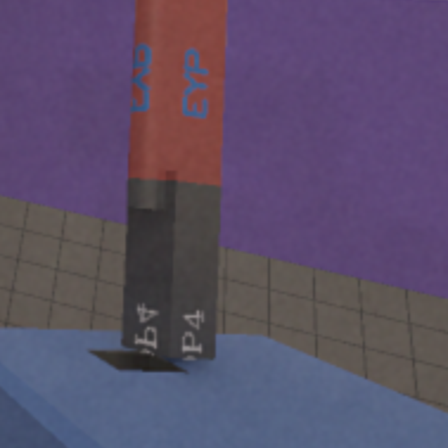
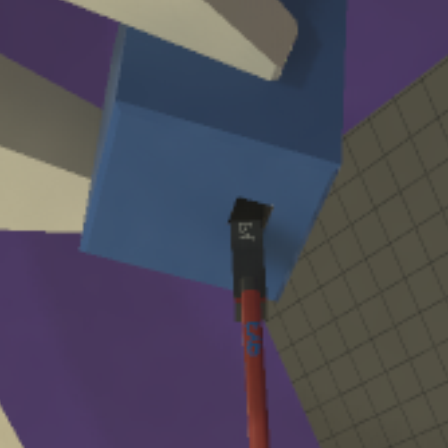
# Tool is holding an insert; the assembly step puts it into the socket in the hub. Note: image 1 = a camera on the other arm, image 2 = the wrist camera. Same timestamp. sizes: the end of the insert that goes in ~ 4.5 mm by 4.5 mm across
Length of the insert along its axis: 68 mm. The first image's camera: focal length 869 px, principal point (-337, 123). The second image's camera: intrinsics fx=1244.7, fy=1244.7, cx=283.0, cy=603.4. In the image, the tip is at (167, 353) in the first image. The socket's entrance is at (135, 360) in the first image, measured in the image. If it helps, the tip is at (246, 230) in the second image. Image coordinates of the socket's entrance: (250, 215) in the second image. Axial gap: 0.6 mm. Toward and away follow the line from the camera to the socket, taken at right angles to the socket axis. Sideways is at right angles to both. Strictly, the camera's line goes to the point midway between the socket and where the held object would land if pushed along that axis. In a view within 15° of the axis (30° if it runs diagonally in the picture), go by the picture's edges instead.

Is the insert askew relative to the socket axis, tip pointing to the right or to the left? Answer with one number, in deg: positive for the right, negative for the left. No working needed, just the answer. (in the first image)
1
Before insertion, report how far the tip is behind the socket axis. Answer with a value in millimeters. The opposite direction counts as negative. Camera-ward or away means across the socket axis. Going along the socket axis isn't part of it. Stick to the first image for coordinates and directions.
1
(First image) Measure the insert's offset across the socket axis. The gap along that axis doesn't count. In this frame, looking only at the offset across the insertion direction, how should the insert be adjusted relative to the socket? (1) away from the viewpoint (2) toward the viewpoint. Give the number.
2
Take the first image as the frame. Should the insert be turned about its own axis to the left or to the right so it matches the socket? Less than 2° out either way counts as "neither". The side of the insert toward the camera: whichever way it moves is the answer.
left
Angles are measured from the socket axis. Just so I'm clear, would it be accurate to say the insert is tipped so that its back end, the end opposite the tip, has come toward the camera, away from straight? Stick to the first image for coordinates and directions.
No
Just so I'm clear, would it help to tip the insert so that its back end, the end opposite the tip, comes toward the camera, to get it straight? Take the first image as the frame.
Yes
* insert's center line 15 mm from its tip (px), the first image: (175, 159)
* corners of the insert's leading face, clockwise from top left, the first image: (121, 346), (165, 348), (215, 360), (169, 358)
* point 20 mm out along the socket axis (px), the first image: (149, 101)
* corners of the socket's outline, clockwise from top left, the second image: (237, 197), (273, 206), (262, 232), (228, 223)
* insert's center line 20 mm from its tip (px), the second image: (253, 349)
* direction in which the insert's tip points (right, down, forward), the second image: [-0.06, -0.92, 0.39]
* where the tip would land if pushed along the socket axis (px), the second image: (246, 227)
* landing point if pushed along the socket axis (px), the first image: (166, 360)
